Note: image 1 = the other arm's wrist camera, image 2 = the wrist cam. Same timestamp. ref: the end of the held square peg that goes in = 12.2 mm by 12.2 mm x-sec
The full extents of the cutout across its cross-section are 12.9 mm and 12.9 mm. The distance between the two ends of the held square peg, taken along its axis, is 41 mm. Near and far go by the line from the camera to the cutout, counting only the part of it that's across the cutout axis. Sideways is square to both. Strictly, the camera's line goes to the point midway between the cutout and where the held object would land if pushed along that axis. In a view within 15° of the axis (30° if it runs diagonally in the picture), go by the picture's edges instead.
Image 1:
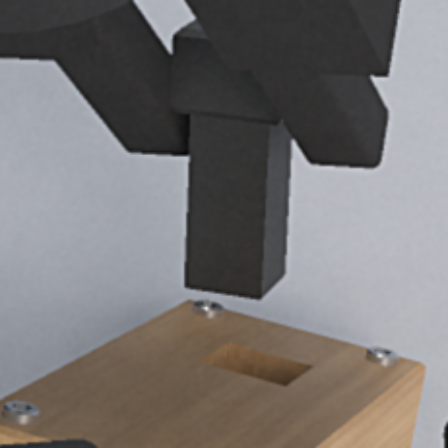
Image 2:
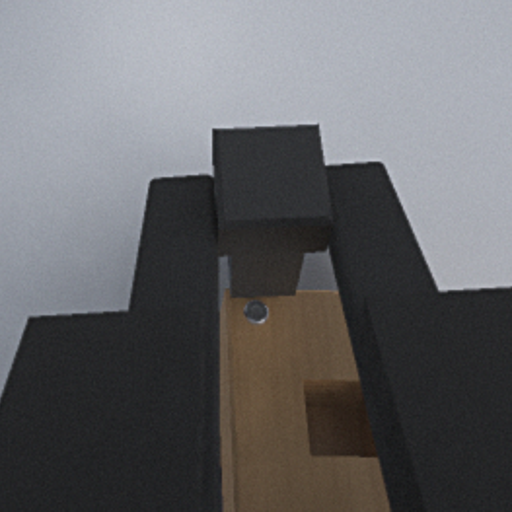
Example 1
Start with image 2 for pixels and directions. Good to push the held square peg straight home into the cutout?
No. Tilt the held square peg's tail end 9° away from the camera, pivoting on its tip. Shift the held square peg 23.5 mm right and 18.0 mm towards the camera. Then push it straight in.
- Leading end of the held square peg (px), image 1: [235, 282]
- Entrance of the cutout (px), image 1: [256, 364]
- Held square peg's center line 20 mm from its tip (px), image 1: [240, 156]
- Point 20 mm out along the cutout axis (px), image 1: [281, 226]
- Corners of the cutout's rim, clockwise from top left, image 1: [197, 361], [229, 342], [314, 366], [285, 386]
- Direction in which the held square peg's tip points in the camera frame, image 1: [-0.02, 0.97, 0.25]
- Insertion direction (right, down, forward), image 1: [-0.15, 0.97, 0.18]
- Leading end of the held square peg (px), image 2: [259, 266]
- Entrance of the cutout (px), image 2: [342, 417]
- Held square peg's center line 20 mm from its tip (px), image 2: [264, 225]
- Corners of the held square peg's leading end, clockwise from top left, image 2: [226, 237], [288, 234], [295, 296], [230, 298]
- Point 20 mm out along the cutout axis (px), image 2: [368, 374]
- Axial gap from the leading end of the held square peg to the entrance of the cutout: 3.5 mm
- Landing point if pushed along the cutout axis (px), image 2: [257, 274]
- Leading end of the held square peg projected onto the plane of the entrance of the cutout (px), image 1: [231, 304]
